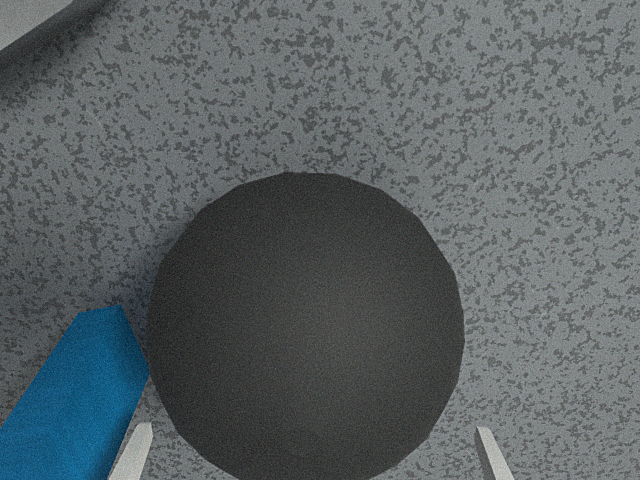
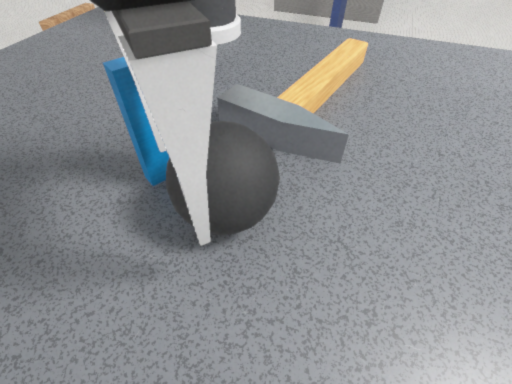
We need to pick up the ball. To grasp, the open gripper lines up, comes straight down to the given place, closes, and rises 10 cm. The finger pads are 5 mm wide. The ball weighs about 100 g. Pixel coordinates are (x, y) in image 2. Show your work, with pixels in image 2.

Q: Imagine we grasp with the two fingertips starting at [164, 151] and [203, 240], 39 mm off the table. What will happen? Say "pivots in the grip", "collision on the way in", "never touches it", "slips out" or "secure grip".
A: Way in: clear.
The fingers overlap it by 20 mm from their tips.
They meet a corner or a slope.
That's too steep for friction to hold.
Answer: slips out
